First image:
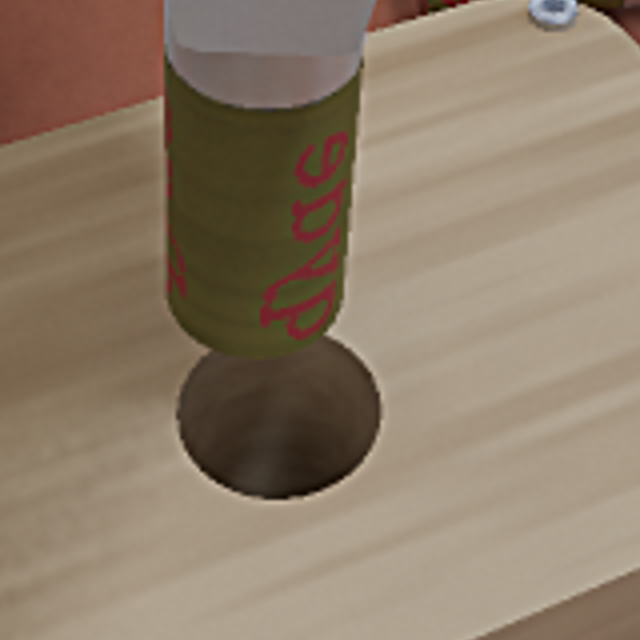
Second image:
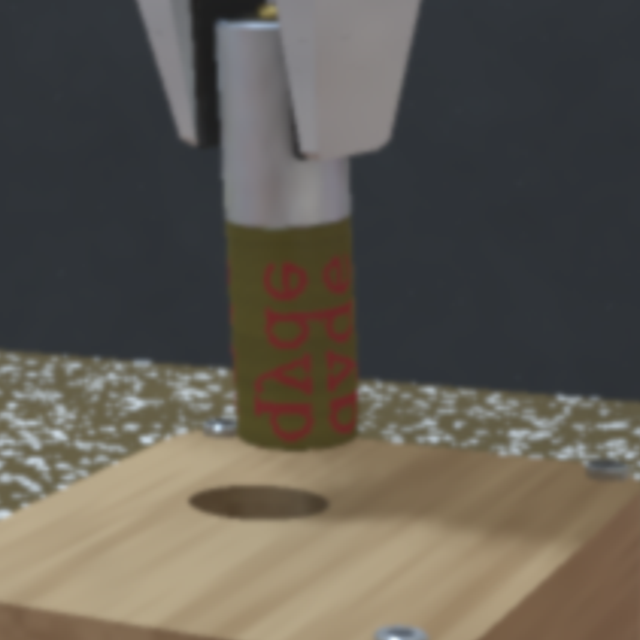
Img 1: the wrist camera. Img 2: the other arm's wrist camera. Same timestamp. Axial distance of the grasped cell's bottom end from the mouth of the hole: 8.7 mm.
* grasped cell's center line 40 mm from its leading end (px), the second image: [282, 102]
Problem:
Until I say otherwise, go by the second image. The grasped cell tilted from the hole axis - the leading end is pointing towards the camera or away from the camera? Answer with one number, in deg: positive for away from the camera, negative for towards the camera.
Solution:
3.3
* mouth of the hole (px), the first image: [278, 409]
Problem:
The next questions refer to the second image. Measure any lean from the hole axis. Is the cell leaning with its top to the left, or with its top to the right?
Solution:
Top to the left
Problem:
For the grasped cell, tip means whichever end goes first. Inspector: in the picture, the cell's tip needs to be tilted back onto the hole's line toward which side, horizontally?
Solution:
Left
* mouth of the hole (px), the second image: [258, 502]
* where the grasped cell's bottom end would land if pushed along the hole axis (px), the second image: [298, 508]
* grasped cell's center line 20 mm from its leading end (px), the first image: [262, 108]
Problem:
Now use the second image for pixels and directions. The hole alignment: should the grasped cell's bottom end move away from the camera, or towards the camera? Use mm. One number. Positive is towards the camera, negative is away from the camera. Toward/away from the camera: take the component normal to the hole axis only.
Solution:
-2.3
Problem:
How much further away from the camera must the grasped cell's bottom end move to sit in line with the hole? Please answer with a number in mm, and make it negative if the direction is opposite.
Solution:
2.3
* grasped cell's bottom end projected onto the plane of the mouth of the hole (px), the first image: [259, 359]
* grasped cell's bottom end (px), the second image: [298, 436]
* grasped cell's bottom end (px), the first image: [254, 290]
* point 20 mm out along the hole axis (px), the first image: [270, 242]
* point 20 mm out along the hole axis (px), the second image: [257, 338]
